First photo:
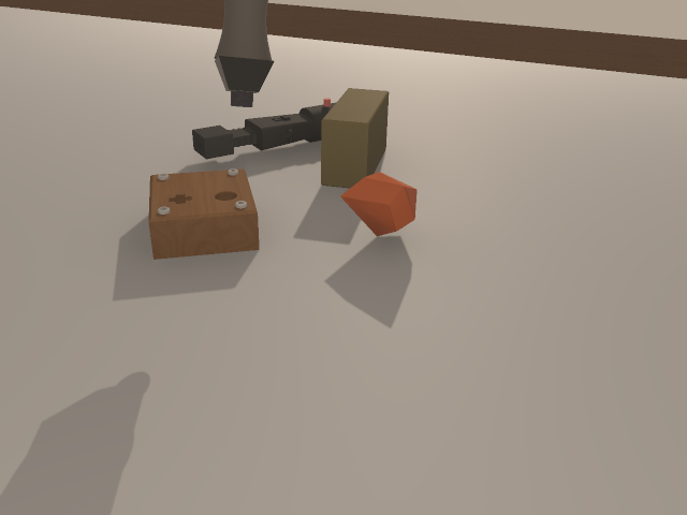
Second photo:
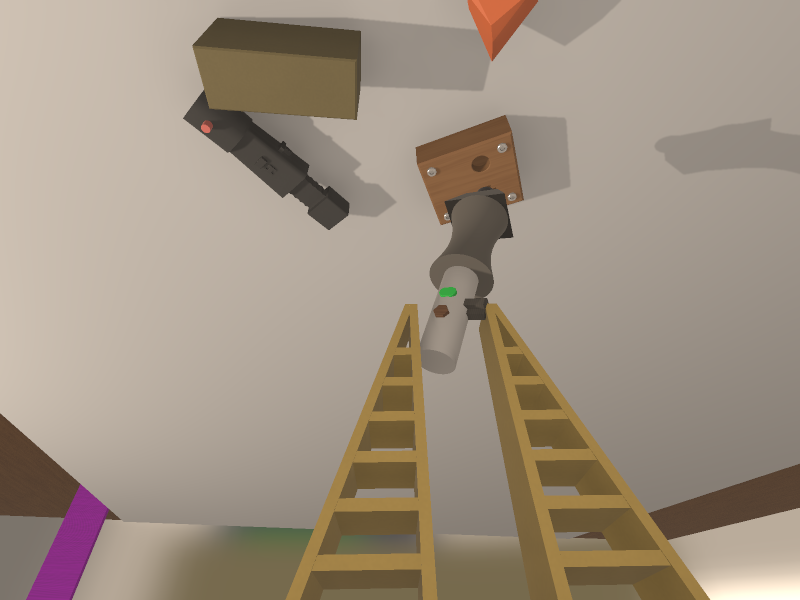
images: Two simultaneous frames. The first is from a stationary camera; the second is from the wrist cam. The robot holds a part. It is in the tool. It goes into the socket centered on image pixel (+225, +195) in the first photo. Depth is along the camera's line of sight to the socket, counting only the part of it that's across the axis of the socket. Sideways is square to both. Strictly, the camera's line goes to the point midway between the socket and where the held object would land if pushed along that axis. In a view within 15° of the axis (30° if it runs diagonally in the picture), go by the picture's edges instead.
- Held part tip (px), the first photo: [241, 106]
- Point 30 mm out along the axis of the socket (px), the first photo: [220, 120]
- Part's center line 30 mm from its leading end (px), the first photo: [245, 21]
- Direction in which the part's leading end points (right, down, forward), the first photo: [-0.07, 0.98, 0.18]
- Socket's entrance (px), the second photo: [480, 164]
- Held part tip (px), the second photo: [486, 195]
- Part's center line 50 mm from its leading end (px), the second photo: [459, 282]
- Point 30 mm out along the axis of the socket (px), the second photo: [491, 203]
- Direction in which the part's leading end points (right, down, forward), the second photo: [0.31, -0.72, 0.62]
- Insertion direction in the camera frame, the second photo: [-0.01, -0.76, 0.64]
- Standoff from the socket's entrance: 35 mm
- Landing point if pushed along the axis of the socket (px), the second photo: [475, 150]
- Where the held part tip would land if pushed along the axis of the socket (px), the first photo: [246, 193]
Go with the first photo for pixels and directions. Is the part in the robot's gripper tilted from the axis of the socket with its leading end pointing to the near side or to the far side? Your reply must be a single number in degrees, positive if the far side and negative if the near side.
-17.7
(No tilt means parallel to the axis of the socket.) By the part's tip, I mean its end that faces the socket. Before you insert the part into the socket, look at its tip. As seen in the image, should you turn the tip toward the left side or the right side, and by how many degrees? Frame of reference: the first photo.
The right side, 5.8 degrees
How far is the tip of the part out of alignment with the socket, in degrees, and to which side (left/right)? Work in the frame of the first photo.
5.8 degrees, left
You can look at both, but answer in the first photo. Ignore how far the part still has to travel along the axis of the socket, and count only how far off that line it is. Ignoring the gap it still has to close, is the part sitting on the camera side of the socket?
No
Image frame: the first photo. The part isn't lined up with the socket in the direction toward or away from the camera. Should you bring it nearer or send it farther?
Nearer
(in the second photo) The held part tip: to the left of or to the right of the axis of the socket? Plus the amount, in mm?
Left, 1 mm
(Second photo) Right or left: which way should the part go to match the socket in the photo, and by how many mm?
Right, 1 mm
